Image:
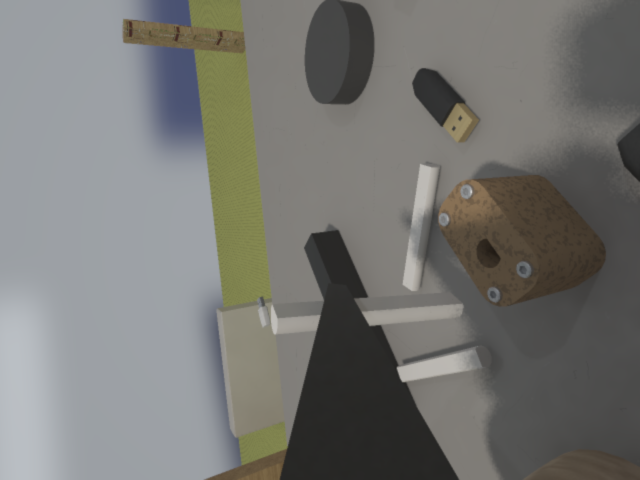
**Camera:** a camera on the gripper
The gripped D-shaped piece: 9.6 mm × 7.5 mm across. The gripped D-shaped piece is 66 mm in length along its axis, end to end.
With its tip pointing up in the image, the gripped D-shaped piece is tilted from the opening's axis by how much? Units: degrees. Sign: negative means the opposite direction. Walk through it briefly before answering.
Tip at (454, 304)
50 mm back along its center line: (323, 314)
If it were straight, that would be at (332, 335)
The difference has a component of 21.5 px up in the image
At about 3.26 px/mm, that's 21.5 / 3.26 = 6.6 mm
Its tail end leans asin(6.6 / 50) = 8° that way, so its tip points down in the image
=> -8
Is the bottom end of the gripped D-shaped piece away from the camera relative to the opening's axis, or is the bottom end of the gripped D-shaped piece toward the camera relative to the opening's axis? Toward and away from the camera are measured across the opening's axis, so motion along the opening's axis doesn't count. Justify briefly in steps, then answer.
Tip at (454, 304), opening at (488, 253)
Gap along the axis ≈ 4.1 mm
Pushed straight in, it lands at (462, 302)
Its miss has a component of 38.0 px away from the camera
Scale that way ≈ 2.18 px/mm
Offset = 38.0 / 2.18 = 17.4 mm
=> away
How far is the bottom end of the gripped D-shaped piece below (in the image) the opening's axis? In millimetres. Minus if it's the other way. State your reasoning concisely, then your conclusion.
Tip at (454, 304), opening at (488, 253)
Gap along the axis ≈ 4.1 mm
Pushed straight in, it lands at (462, 302)
Its miss has a component of 42.2 px down in the image
Scale that way ≈ 2.92 px/mm
Offset = 42.2 / 2.92 = 14.5 mm
=> +14.5
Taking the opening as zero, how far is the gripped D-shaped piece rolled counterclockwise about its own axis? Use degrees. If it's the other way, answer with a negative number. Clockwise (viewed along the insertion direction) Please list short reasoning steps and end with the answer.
Across its tip, its midline runs from (452, 313) to (457, 295)
Matched to the opening, that would run from (449, 309) to (459, 299)
So it's rolled about 29° counterclockwise
=> +29
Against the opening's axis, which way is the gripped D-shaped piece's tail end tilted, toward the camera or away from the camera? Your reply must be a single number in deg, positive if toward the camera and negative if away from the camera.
-6
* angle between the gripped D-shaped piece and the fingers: 71°
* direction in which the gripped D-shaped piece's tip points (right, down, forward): [0.95, -0.02, 0.32]
